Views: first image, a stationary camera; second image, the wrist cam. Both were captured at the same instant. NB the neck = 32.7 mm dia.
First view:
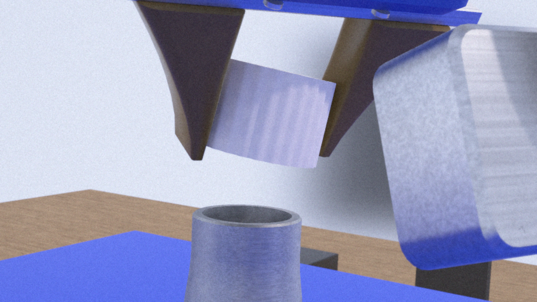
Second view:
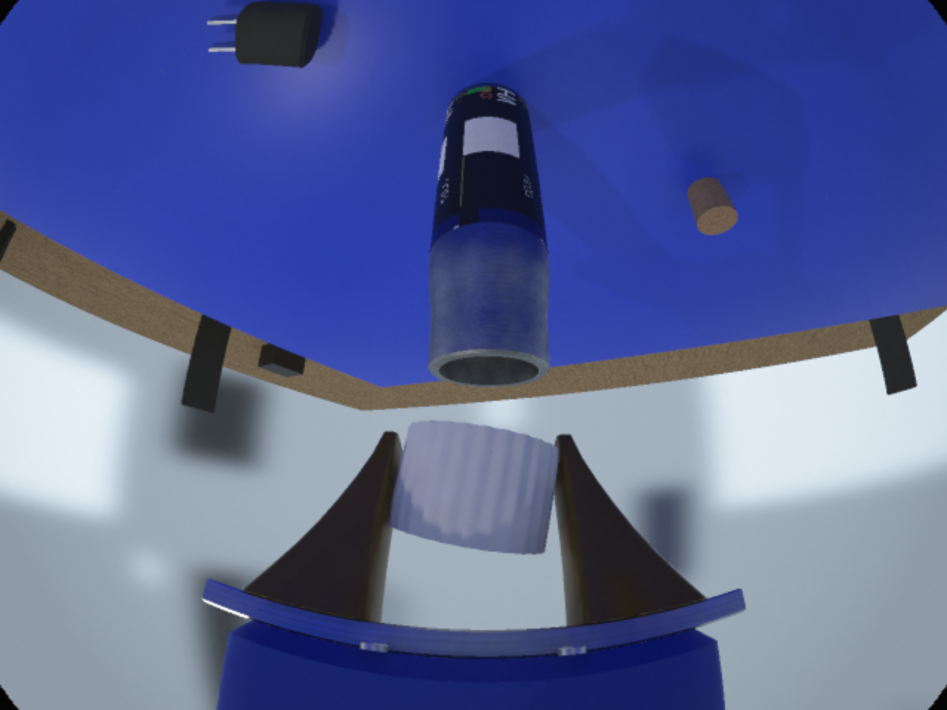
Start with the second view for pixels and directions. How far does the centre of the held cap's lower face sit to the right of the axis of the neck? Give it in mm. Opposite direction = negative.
-1.2

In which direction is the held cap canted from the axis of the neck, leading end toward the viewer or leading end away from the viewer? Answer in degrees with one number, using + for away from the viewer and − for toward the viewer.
5

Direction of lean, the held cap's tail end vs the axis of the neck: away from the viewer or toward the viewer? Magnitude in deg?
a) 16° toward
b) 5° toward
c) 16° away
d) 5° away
b

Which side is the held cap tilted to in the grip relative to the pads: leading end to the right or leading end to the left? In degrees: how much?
right, 9°

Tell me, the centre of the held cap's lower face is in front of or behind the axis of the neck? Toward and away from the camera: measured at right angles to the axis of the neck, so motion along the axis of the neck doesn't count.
behind

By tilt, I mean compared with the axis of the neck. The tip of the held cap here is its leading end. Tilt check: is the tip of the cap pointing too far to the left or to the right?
right

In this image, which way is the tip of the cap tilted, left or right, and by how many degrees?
Right, 9 degrees
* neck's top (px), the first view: (247, 214)
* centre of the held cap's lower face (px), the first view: (251, 151)
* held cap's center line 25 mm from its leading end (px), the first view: (271, 69)
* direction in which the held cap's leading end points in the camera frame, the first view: [-0.23, 0.97, 0.10]
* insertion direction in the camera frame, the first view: [-0.05, 0.99, 0.11]
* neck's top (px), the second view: (488, 372)
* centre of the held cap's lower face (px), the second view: (483, 443)
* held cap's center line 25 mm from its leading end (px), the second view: (465, 538)
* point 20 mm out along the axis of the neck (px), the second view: (488, 447)
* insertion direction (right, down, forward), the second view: [0.02, -0.94, 0.33]
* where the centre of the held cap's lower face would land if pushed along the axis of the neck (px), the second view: (484, 373)
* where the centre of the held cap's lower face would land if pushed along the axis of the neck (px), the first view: (249, 213)
